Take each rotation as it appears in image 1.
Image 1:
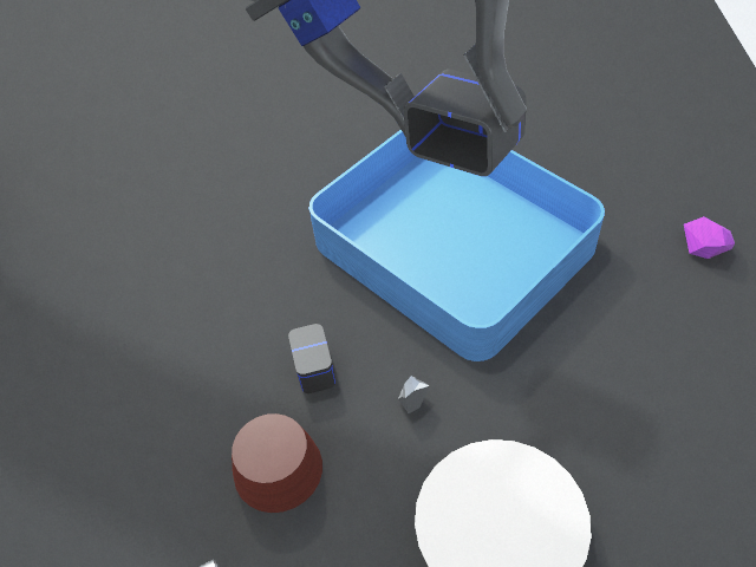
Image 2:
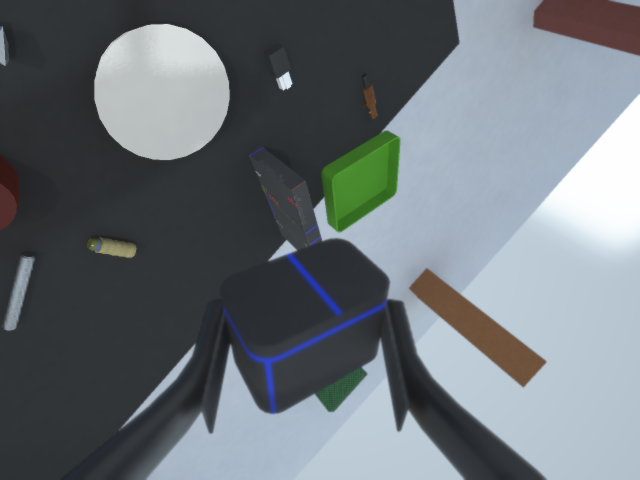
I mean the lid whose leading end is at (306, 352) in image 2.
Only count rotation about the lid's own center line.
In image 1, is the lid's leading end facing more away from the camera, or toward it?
Toward

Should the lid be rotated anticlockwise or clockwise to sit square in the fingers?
Anticlockwise

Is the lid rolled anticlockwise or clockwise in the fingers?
Clockwise
